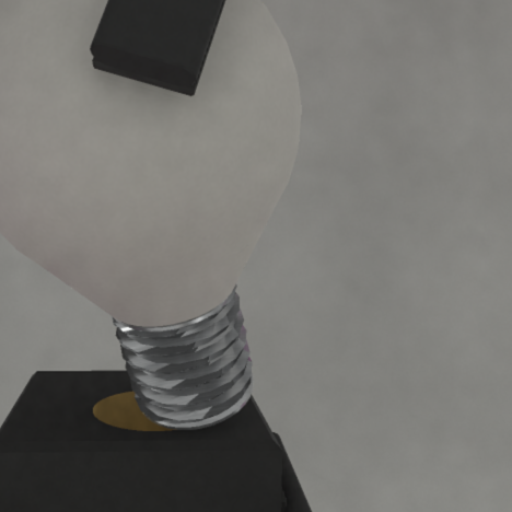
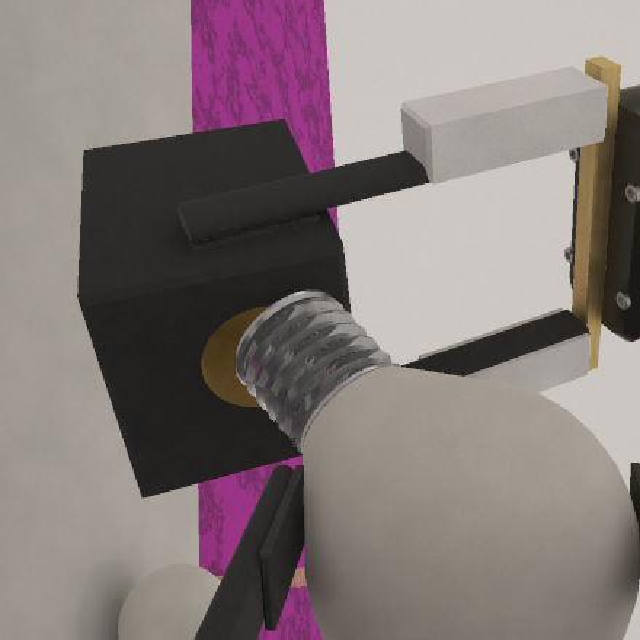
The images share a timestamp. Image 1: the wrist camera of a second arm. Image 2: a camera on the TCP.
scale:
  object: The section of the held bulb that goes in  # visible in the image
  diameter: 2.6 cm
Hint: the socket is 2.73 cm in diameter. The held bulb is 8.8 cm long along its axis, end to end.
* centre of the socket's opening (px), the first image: (154, 408)
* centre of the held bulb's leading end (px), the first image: (195, 390)
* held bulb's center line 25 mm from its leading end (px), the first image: (171, 291)
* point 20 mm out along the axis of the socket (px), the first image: (154, 319)
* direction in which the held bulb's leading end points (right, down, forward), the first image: [0.22, 0.86, 0.45]
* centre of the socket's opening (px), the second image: (266, 358)
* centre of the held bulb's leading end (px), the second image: (286, 336)
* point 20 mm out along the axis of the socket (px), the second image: (281, 417)
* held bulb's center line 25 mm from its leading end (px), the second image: (356, 415)
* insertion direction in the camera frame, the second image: [-0.34, -0.49, 0.80]
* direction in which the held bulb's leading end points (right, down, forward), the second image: [-0.65, -0.56, 0.51]
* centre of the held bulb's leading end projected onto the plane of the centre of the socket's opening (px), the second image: (281, 321)
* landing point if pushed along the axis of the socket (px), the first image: (195, 415)
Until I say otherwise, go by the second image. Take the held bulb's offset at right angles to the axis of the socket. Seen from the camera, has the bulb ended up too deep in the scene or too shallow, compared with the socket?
Too shallow
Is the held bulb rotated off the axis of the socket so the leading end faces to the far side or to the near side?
near side
